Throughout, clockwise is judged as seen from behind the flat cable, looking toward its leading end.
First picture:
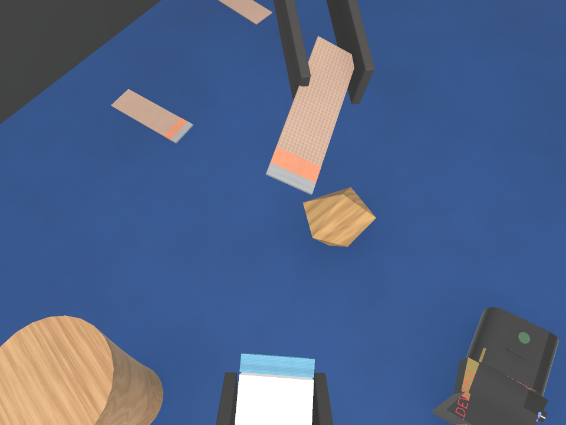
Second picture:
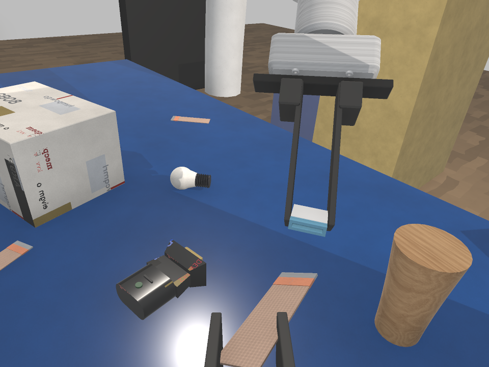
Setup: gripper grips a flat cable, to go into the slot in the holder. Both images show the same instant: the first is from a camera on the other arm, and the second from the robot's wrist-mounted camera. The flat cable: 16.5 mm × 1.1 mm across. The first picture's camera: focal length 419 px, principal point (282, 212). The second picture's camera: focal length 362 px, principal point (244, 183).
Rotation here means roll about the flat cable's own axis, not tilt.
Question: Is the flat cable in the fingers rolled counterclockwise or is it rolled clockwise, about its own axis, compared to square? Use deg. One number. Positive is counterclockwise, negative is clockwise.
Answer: +15

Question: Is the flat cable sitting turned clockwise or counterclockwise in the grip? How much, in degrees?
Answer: 15 degrees counterclockwise

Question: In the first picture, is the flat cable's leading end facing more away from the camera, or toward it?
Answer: toward
